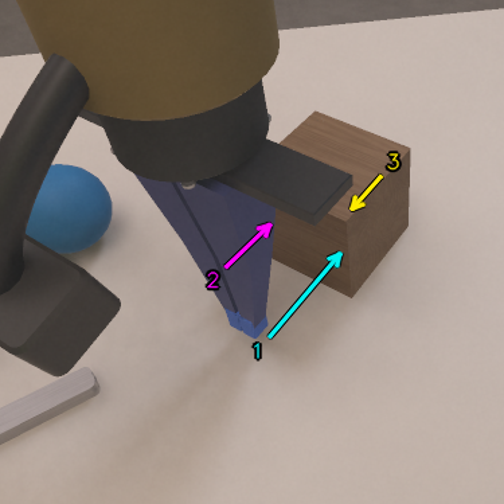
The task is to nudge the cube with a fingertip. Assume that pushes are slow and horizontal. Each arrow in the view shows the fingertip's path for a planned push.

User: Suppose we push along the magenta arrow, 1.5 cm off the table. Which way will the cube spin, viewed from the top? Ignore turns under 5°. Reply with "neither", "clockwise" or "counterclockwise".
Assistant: clockwise
